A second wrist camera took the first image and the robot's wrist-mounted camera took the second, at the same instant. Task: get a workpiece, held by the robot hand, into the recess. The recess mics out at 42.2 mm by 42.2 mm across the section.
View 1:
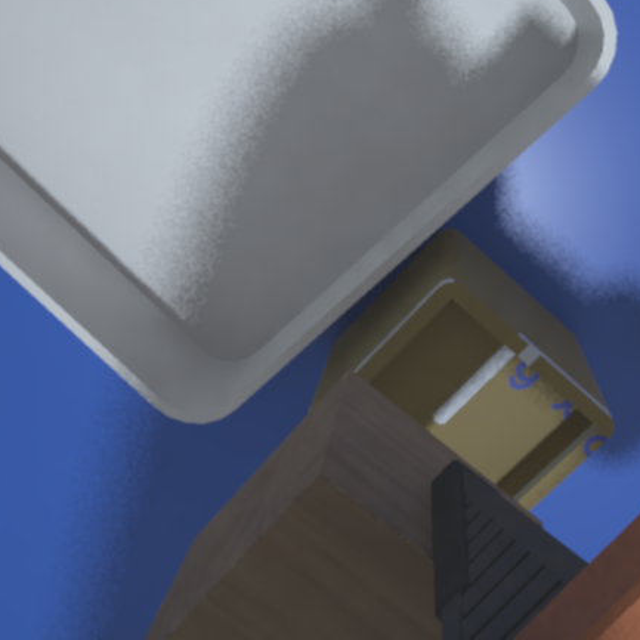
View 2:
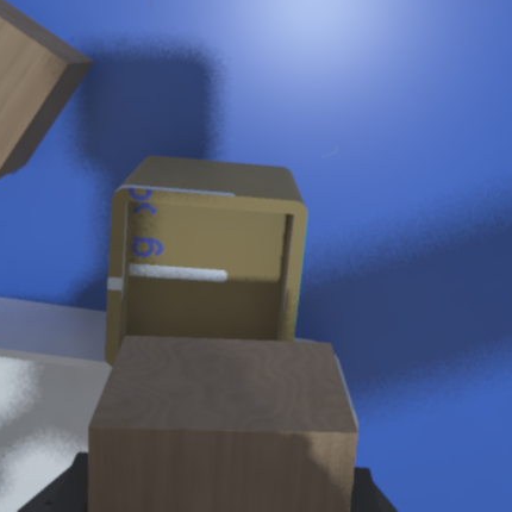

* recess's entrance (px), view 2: (204, 286)
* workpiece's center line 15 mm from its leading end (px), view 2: (221, 484)
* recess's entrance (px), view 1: (456, 431)
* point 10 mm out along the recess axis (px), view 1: (457, 457)

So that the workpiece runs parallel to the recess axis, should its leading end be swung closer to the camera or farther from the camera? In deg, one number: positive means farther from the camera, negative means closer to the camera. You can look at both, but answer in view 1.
0.0

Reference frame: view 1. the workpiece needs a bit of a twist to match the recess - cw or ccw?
cw
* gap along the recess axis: 38 mm
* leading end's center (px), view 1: (366, 529)
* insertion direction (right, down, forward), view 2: [-0.06, -0.20, 0.98]
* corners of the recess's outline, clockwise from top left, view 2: (126, 201), (294, 214), (278, 365), (118, 356)
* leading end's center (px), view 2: (223, 430)

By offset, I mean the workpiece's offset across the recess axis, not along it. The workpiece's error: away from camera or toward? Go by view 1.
Toward the camera.

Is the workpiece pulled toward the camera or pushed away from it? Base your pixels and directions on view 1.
pulled
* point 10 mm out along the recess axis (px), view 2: (202, 302)
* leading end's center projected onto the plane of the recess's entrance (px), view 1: (385, 412)
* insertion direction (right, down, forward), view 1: [0.02, -0.23, 0.97]
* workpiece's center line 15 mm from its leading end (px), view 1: (355, 598)
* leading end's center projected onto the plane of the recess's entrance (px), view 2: (228, 338)

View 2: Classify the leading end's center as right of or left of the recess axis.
right
